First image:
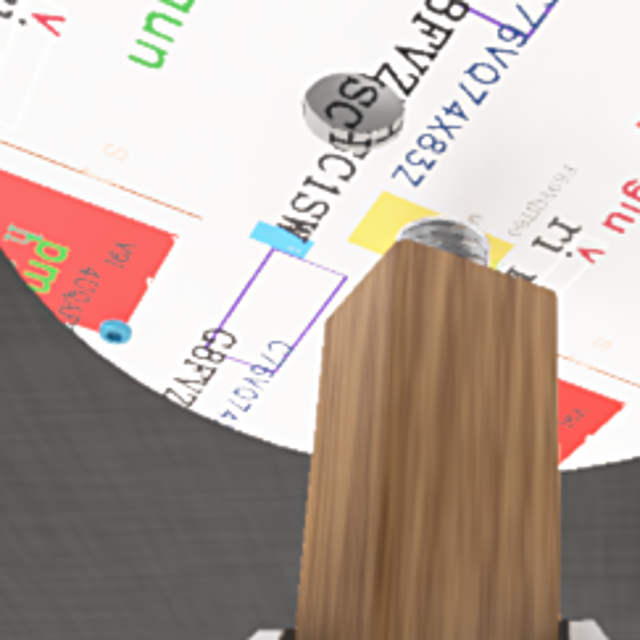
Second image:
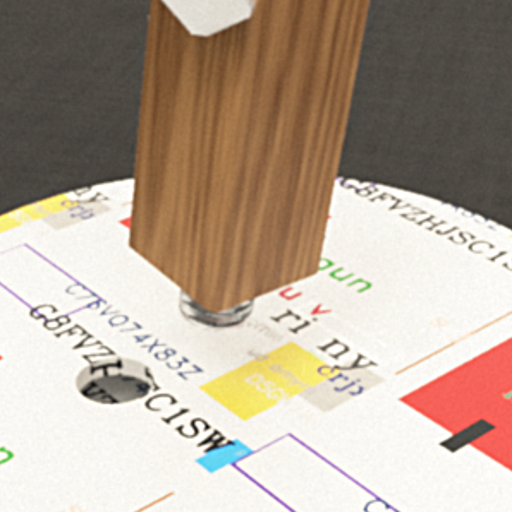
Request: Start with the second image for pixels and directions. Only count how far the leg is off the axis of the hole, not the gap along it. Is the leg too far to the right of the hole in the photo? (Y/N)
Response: Y

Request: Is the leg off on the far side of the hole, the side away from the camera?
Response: Yes

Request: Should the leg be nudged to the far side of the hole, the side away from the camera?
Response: No

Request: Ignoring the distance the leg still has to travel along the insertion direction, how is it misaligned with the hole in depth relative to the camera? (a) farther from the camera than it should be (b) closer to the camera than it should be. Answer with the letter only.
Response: a

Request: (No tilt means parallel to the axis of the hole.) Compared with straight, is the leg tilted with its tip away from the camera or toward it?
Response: It's tilted with its tip away from the camera.

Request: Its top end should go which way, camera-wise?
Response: Away from the camera.

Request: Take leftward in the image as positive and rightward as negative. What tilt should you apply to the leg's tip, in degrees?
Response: -7°
